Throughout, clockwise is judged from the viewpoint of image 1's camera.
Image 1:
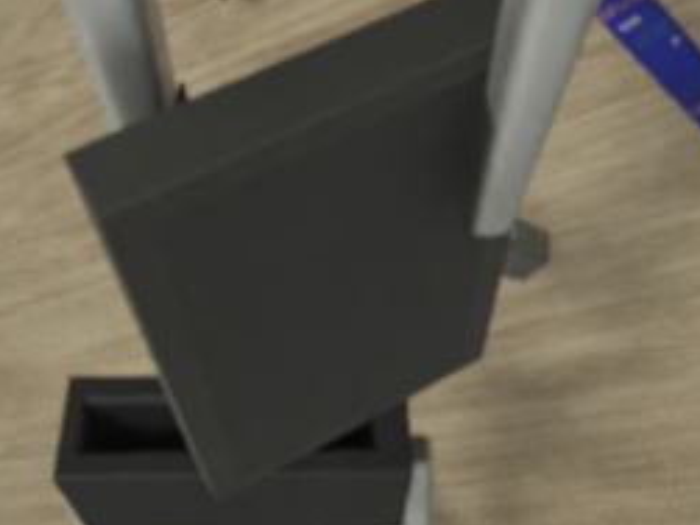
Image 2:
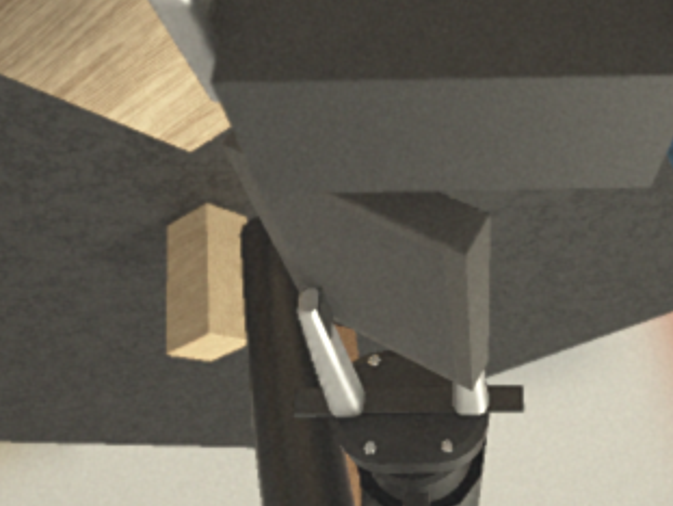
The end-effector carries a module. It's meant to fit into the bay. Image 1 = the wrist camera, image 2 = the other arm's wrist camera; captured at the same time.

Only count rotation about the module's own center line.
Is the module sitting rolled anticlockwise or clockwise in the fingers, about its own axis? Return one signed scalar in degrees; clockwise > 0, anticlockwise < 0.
-29
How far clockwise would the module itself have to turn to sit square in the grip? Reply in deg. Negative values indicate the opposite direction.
+29
